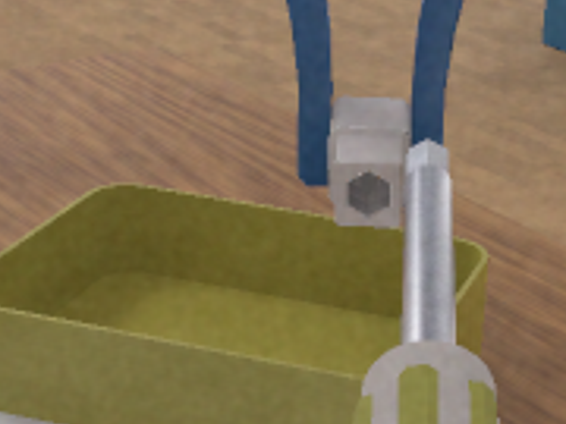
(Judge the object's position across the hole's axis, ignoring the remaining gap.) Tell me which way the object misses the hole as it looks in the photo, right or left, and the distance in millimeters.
Right, 10.4 millimeters
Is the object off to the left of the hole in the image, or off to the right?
It's off to the right.
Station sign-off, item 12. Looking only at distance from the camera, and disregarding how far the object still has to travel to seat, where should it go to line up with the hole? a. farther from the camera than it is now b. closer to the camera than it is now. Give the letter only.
a
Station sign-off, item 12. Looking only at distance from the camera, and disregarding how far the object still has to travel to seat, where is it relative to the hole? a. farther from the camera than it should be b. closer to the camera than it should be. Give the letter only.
b
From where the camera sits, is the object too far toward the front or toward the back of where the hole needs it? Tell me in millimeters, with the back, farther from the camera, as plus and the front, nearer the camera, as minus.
-8.2 mm
